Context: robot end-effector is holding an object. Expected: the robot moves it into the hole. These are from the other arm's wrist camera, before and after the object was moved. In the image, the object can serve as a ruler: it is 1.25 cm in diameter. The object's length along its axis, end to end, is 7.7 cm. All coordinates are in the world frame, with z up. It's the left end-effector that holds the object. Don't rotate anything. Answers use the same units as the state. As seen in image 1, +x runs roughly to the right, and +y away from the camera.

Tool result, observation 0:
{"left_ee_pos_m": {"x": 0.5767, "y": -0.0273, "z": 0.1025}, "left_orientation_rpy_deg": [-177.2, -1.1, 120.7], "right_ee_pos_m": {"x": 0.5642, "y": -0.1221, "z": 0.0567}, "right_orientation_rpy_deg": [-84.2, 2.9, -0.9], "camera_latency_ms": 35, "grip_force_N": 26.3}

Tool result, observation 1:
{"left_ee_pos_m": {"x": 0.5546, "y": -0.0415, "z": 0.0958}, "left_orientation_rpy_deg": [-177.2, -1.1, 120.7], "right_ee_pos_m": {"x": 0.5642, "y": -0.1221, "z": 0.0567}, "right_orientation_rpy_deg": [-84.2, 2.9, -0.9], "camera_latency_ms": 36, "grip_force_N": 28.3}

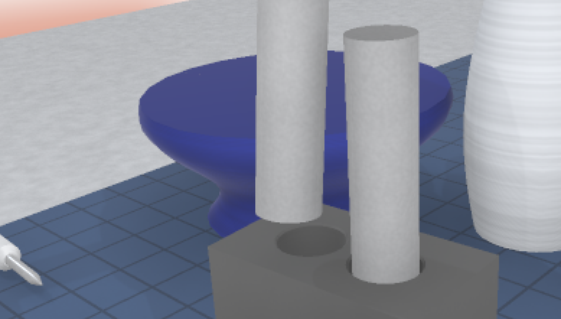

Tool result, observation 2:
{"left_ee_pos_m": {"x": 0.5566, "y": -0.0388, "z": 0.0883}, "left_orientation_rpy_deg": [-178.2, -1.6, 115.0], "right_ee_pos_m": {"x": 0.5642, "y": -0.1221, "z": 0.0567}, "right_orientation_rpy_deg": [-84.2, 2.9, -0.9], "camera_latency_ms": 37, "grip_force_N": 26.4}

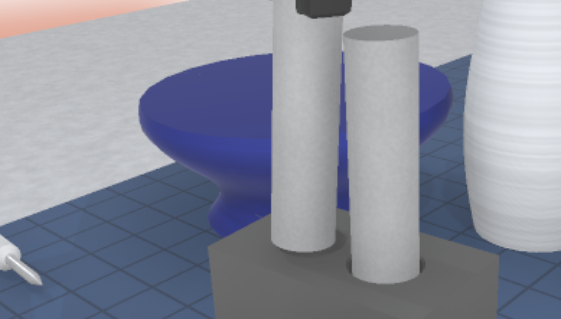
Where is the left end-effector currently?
{"x": 0.5566, "y": -0.0388, "z": 0.0883}

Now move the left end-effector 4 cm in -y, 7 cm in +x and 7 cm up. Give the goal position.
{"x": 0.6266, "y": -0.0788, "z": 0.1583}

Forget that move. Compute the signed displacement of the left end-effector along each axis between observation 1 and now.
{"x": 0.0020, "y": 0.0027, "z": -0.0075}
